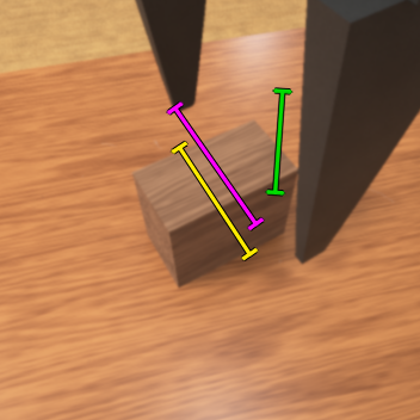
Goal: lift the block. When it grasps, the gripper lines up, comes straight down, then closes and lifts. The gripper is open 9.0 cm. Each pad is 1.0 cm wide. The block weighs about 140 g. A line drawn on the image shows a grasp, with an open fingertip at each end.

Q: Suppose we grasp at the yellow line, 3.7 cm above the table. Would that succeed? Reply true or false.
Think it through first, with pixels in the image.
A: Open fingertips: [179, 147] and [249, 254]
Way in: clear.
The fingers overlap it by 2.9 cm from their tips.
Width at the pads: 4.4 cm
Once gripped, the pads press on it head-on.
Weight: about 140 g
Center of mass: [215, 205], 0.1 cm horizontally from the middle of where it's gripped
The pads can hold that.
Answer: true
